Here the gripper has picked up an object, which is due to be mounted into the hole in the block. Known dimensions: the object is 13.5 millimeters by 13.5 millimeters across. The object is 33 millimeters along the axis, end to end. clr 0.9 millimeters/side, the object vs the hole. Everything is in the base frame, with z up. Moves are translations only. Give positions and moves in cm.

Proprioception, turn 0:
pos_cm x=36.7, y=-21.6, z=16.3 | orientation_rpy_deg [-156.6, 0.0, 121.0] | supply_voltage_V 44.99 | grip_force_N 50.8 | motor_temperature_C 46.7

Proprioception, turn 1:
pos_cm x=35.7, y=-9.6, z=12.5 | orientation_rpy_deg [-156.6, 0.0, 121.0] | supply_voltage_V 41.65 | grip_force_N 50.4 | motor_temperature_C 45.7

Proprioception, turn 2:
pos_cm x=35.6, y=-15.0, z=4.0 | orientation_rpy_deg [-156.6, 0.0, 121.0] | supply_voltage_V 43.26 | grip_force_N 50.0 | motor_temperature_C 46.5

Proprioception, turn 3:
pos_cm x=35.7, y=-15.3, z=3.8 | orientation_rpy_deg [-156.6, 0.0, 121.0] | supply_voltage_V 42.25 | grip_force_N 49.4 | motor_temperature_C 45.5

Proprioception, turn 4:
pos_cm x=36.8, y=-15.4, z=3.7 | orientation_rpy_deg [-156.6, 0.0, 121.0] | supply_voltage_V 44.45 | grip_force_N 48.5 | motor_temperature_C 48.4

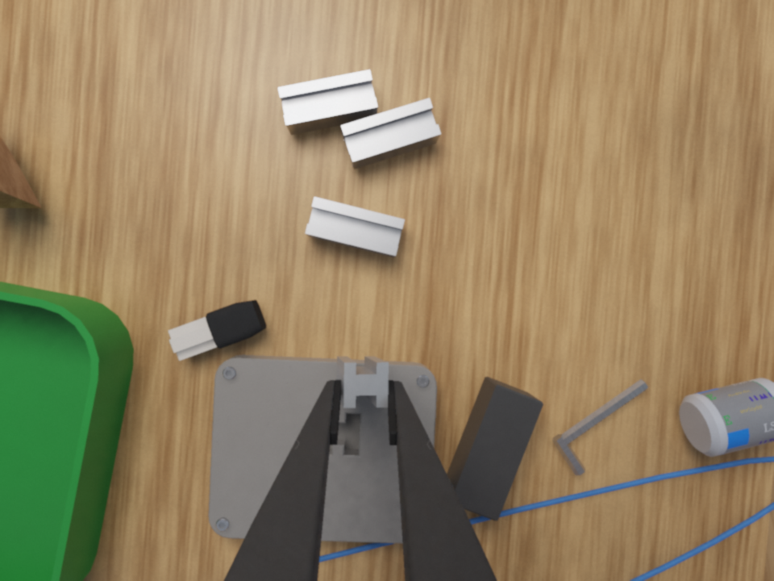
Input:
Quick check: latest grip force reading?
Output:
48.5 N
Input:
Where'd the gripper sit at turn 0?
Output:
x=36.7, y=-21.6, z=16.3
